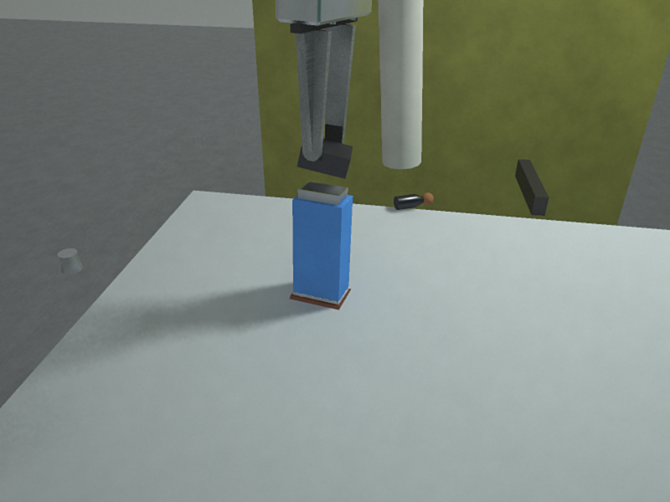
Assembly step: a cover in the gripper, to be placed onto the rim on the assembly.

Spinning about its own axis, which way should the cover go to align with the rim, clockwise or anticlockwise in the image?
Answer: It should go clockwise.
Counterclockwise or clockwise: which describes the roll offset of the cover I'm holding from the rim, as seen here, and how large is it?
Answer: Counterclockwise, 16°.
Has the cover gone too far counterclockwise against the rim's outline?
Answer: Yes
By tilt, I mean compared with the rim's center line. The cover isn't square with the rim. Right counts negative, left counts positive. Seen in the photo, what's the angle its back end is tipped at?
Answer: -11°
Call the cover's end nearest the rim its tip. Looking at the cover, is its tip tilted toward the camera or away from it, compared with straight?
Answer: away
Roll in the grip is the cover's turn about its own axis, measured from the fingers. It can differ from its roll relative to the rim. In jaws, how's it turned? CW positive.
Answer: -22°
